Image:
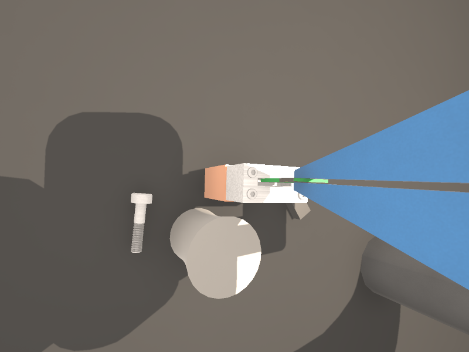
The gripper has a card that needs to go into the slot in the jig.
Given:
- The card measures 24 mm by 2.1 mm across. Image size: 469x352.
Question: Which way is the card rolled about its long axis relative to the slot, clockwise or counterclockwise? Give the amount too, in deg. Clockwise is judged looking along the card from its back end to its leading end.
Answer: 0°
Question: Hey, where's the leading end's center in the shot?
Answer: (276, 180)
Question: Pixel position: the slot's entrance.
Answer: (275, 182)
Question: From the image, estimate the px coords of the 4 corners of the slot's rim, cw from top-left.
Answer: (258, 178), (291, 179), (291, 186), (258, 185)
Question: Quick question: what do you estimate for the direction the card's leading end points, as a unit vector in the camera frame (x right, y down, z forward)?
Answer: [-0.42, 0.03, 0.91]
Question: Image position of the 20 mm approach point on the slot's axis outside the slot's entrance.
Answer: (295, 182)
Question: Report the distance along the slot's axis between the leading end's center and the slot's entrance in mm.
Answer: 0.2 mm
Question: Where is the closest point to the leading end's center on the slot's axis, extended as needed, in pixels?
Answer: (275, 182)
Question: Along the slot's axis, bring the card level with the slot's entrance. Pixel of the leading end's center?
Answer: (275, 180)
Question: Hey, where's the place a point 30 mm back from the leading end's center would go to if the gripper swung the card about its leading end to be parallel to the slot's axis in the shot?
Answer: (308, 180)
